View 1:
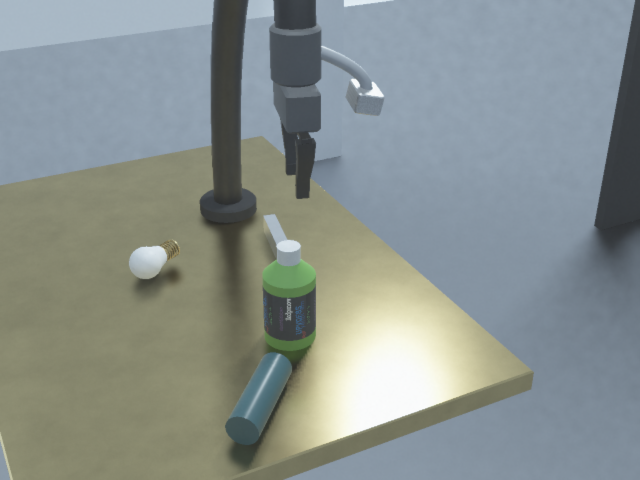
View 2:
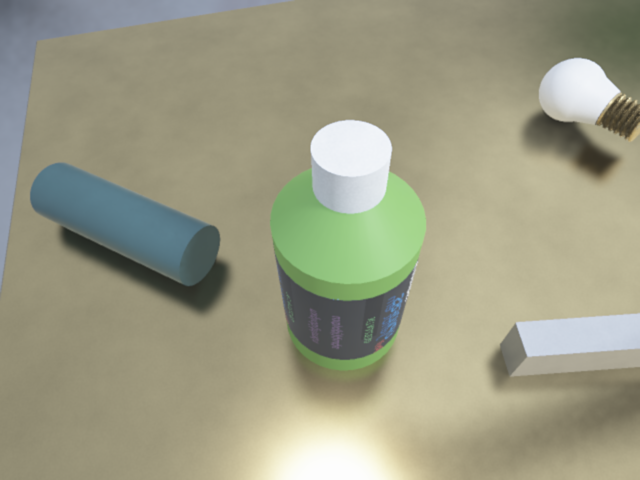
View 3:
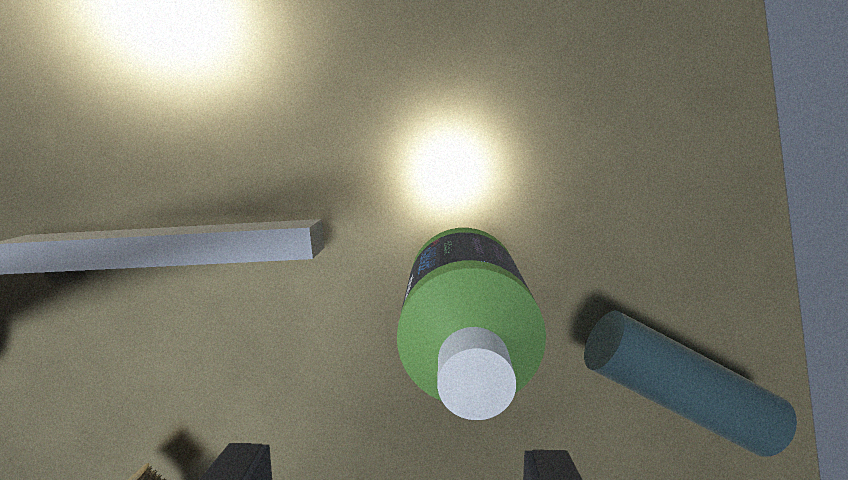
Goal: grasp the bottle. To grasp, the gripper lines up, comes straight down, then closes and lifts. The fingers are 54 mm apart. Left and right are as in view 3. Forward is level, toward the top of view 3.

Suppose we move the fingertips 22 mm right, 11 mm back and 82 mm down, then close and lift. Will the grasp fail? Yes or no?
No

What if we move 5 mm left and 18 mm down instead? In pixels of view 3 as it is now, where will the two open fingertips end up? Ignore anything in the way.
[277, 423] and [490, 428]
